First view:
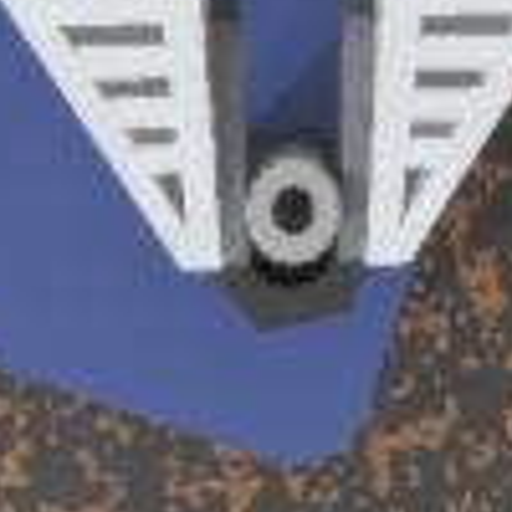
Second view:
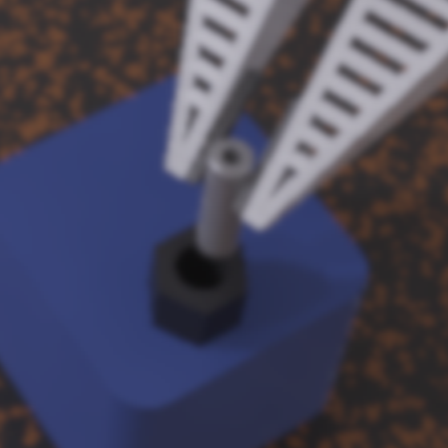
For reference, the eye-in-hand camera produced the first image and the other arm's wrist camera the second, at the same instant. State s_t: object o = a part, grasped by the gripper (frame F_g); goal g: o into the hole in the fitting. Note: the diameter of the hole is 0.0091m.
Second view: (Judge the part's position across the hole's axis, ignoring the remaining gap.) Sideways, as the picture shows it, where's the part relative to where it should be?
Too far right
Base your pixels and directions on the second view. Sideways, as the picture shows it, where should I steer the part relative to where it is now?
Further left
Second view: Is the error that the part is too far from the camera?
Yes
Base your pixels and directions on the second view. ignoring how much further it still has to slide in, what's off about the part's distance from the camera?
it's too far
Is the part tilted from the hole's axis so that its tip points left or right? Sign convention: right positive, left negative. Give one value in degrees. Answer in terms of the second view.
1
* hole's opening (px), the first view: (289, 234)
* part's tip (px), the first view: (293, 192)
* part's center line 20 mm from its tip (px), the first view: (293, 207)
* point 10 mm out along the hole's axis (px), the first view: (292, 243)
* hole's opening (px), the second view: (200, 267)
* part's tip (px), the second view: (217, 238)
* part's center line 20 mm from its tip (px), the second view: (229, 171)
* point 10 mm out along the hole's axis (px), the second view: (207, 236)
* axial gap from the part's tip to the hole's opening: 5.0 mm
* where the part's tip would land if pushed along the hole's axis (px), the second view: (214, 254)
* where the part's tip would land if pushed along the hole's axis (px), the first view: (292, 189)
